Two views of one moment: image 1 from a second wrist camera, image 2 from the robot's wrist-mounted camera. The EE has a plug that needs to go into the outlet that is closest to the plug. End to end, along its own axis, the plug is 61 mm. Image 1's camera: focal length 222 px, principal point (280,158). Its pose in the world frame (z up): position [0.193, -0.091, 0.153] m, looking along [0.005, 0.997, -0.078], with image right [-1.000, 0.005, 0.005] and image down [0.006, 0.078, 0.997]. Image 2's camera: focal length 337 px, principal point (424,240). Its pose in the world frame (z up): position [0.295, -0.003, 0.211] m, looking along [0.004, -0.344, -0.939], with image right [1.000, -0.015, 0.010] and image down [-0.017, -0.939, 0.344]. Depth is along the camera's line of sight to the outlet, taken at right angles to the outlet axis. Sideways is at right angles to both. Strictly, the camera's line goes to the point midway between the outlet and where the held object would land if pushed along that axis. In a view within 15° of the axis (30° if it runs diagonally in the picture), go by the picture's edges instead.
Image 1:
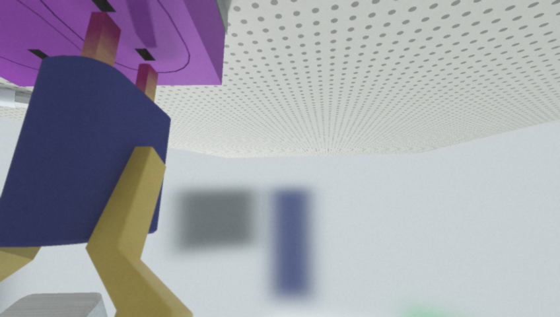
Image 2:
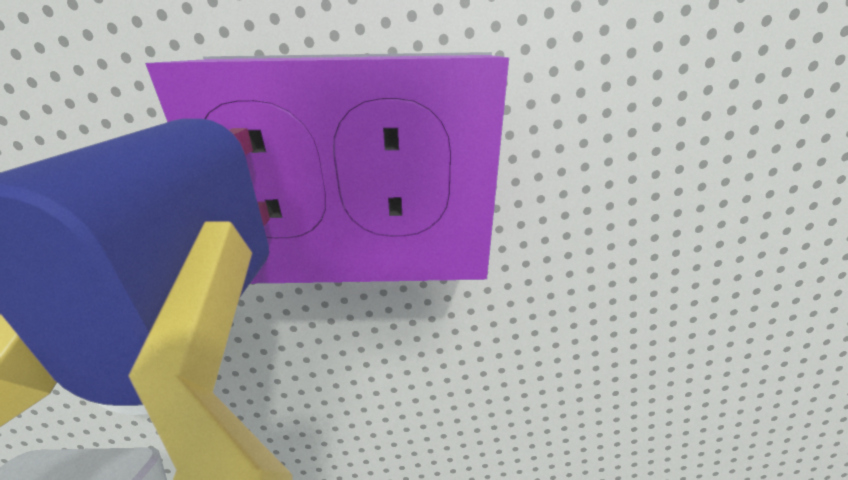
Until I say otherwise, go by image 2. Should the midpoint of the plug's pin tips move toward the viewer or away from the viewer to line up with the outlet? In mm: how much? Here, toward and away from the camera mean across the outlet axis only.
0.1 mm toward

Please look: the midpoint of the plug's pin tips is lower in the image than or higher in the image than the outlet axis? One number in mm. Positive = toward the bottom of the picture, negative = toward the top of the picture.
-2.2

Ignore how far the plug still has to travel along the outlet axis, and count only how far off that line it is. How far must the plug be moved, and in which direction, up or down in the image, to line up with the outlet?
2.2 mm down

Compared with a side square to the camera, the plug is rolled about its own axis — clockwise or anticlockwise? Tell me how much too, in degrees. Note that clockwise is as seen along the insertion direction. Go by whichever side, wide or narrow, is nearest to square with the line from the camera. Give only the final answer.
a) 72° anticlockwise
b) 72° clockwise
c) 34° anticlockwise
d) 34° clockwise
d
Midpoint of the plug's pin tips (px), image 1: (131,47)
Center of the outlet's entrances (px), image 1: (126,32)
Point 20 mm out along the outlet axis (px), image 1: (115,84)
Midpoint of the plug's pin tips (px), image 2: (253,176)
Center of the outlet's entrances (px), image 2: (265,176)
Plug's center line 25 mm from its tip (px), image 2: (208,212)
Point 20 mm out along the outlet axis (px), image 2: (235,202)
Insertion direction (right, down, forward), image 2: [-0.01, -0.50, 0.87]
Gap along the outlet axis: 4.6 mm
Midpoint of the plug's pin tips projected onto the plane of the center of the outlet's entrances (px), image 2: (259,171)
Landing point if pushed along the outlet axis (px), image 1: (133,36)
